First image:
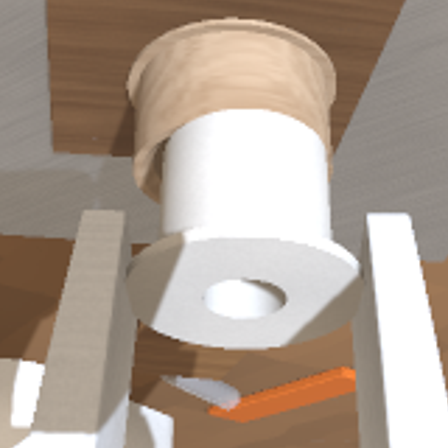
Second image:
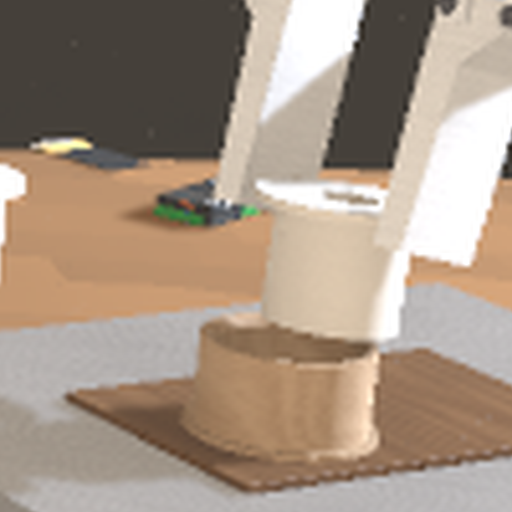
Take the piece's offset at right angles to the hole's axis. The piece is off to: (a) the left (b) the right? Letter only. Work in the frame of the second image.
b
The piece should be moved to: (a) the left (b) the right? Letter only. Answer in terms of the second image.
a
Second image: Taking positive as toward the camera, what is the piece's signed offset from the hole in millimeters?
-6 mm
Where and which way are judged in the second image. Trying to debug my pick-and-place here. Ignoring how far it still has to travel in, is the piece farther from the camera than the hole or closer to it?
Farther
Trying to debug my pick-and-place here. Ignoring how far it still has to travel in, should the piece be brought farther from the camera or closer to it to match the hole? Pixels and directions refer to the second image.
Closer
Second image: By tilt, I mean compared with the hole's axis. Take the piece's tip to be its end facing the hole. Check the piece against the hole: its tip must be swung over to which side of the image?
Right
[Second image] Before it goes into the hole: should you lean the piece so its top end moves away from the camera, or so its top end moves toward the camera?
toward
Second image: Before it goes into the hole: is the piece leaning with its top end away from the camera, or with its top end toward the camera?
away
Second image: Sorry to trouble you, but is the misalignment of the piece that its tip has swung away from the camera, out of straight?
No
